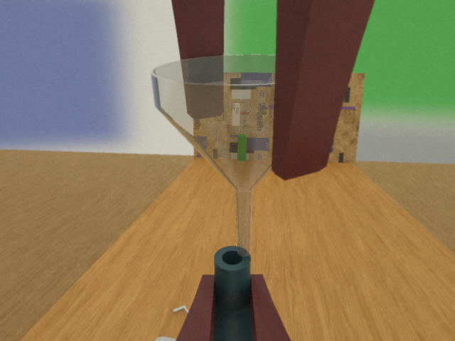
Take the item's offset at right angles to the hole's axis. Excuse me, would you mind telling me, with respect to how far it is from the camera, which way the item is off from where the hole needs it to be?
Too far from the camera
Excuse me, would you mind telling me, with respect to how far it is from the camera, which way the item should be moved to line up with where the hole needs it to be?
Nearer the camera
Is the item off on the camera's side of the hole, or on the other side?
the other side
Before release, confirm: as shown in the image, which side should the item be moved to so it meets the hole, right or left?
Left
